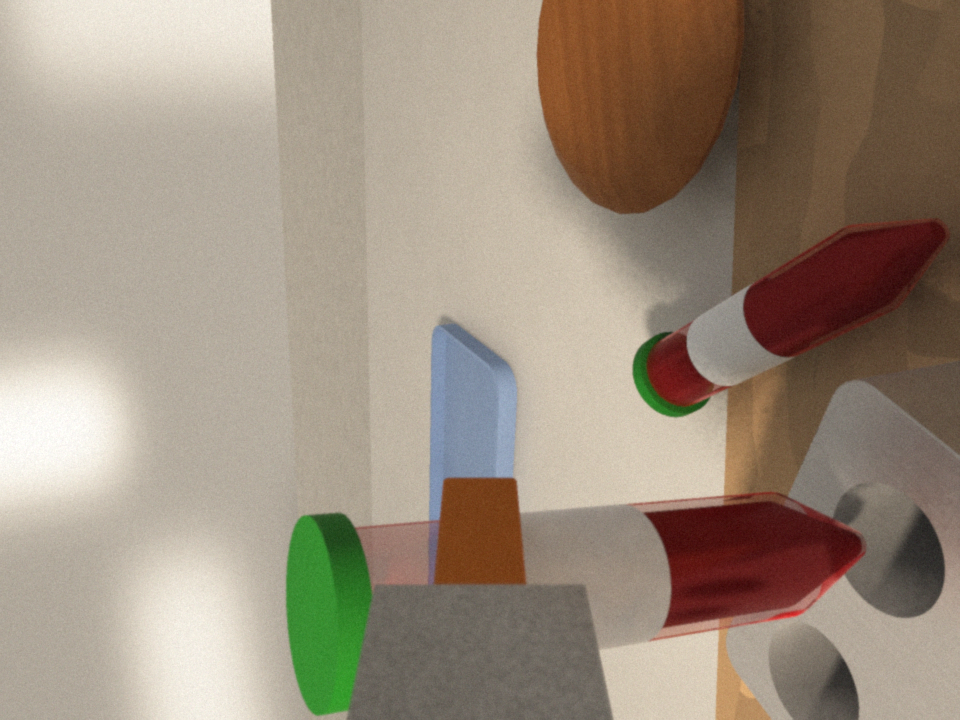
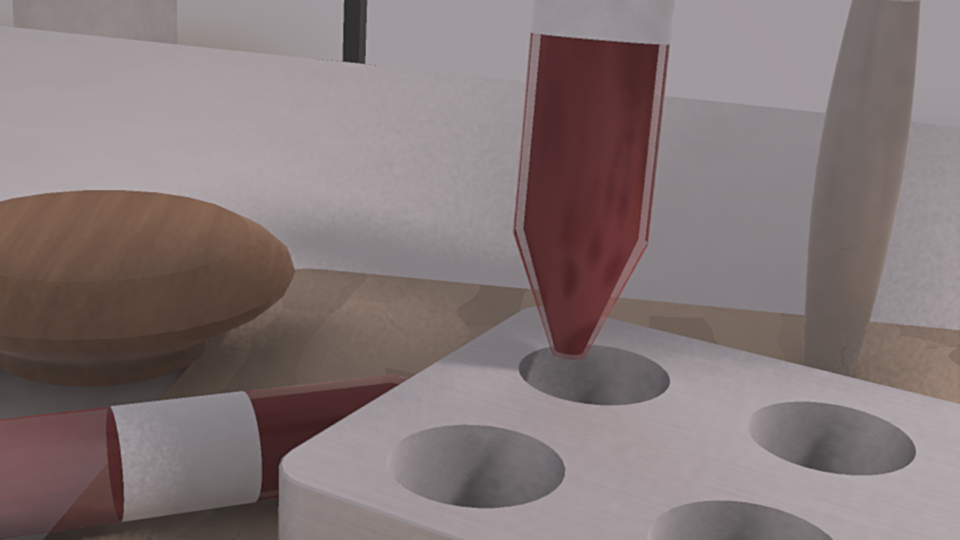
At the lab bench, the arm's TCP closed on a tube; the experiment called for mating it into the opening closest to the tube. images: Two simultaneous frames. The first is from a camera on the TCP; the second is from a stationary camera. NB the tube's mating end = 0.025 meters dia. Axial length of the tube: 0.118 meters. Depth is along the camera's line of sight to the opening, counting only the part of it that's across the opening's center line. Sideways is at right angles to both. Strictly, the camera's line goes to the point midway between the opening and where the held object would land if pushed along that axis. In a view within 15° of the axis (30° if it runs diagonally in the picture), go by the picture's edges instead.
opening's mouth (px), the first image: [884, 549]
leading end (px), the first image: [854, 543]
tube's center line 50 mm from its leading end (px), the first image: [665, 567]
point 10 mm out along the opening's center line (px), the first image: [849, 559]
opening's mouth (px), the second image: [594, 373]
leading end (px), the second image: [568, 355]
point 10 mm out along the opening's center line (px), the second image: [598, 323]
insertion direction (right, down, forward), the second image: [-0.06, 0.94, 0.33]
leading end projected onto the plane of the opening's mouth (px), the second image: [567, 370]
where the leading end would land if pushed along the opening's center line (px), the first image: [865, 540]
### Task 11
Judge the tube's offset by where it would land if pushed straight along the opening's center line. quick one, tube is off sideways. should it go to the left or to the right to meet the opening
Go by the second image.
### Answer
to the right
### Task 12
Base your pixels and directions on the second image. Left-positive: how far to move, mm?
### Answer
-5.0 mm
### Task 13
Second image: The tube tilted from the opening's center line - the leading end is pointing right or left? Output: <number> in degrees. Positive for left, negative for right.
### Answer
1
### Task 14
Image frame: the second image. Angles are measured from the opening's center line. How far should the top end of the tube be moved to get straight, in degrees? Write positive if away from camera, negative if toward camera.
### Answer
-8°
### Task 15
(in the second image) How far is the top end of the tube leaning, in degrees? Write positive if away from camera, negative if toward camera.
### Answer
+8°
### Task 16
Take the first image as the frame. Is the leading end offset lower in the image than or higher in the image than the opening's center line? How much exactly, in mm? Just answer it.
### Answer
higher, 2.8 mm
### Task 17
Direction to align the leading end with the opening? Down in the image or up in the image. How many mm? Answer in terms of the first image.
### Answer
down, 2.8 mm
